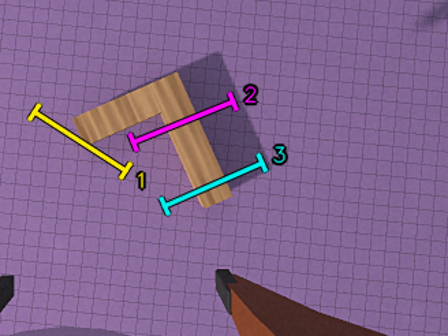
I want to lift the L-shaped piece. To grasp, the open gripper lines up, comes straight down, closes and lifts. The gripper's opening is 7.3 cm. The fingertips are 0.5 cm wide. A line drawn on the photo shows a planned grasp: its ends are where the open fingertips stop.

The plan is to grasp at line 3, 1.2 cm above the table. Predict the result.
It's held firmly, and lifts cleanly.
